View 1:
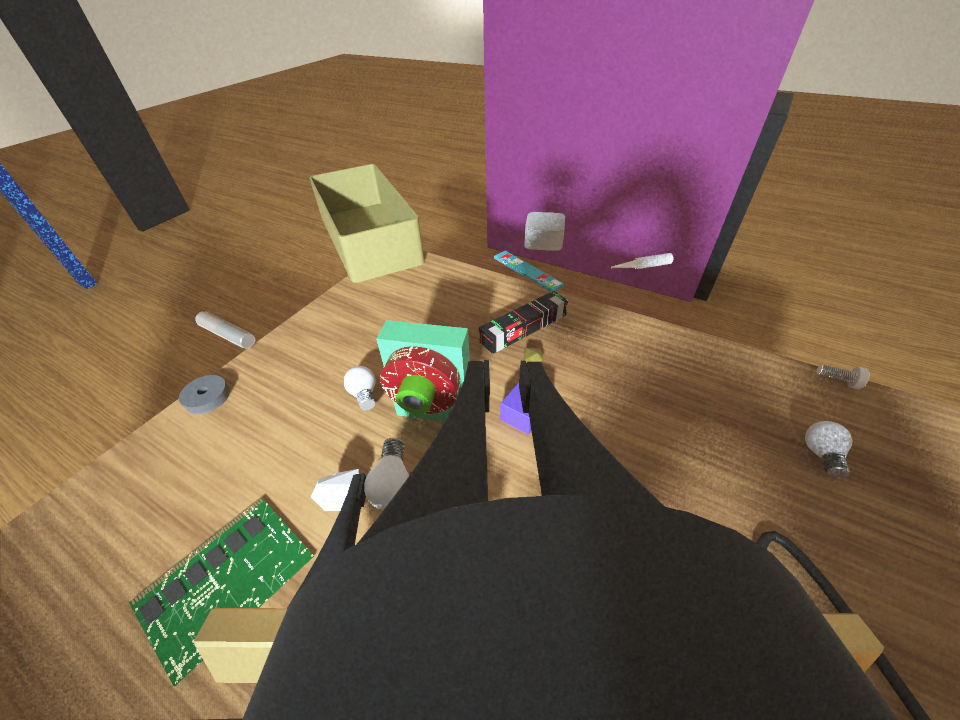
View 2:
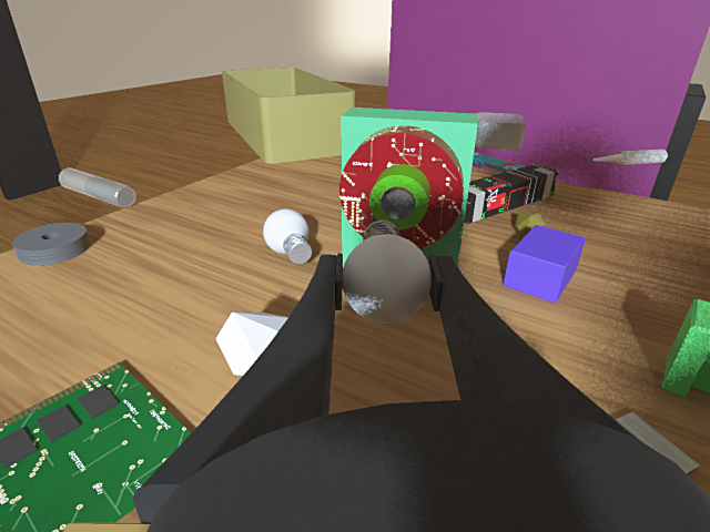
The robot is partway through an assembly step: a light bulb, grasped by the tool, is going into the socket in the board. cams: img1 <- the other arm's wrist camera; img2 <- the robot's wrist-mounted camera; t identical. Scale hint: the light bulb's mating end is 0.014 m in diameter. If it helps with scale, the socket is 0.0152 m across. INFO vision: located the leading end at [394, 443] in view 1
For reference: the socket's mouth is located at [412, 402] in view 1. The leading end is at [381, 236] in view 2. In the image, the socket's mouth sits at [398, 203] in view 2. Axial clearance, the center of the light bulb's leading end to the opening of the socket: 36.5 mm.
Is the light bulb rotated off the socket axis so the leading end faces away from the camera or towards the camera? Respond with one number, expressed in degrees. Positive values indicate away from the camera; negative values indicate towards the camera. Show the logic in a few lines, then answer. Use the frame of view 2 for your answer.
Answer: Leading end at [381, 236]
30 mm back along its center line: [386, 277]
If it were straight, that would be at [366, 277]
The difference has a component of 5.6 px towards the camera
At about 2.68 px/mm, that's 5.6 / 2.68 = 2.1 mm
Its rear end leans asin(2.1 / 30) = 4° that way, so its leading end points away from the camera
Answer: 4
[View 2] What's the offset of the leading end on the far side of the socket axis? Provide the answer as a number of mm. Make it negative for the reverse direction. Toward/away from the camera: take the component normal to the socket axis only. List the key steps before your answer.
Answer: View 2: leading end at [381, 236], socket at [398, 203]
View 1: leading end at [394, 443], socket at [412, 402]
Let g be the gap along the axis, d the offset away from view 2's camera, and s the offset to the right in view 2
s ≈ -1.7 mm
In view 2 it looks 13.5 mm out along the axis: 0.39 g + 0.92 d + 0.01 s = 13.5
In view 1 it looks 29.2 mm out along the axis: 0.81 g + 0.58 d - 0.06 s = 29.2
Solving: g = 36.5 mm, d = -0.8 mm
Answer: -0.8
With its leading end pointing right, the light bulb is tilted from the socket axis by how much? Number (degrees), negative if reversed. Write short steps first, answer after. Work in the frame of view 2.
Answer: Leading end at [381, 236]
30 mm back along its center line: [386, 277]
If it were straight, that would be at [366, 277]
The difference has a component of 18.8 px right
At about 3.19 px/mm, that's 18.8 / 3.19 = 5.9 mm
Its rear end leans asin(5.9 / 30) = 11° that way, so its leading end points left
Answer: -11
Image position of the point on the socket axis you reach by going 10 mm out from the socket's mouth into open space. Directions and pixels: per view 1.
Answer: [408, 413]
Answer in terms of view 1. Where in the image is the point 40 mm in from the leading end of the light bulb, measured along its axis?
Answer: [385, 499]
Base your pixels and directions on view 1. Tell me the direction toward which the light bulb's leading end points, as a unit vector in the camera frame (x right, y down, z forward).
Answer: [-0.02, -0.71, 0.71]
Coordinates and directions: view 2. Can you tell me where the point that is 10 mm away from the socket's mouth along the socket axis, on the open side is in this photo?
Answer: [395, 212]
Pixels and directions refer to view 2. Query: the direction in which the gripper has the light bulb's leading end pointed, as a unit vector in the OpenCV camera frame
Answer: [0.00, -0.49, 0.87]
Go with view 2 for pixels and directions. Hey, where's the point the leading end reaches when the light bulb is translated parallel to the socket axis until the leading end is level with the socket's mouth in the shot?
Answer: [394, 200]
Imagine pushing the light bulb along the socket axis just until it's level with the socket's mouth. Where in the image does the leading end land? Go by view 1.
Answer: [410, 401]
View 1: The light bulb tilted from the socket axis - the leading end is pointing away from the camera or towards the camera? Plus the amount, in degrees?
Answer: Away, 5°
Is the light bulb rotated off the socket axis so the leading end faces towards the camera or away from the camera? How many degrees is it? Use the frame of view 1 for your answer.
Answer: Away, 5°
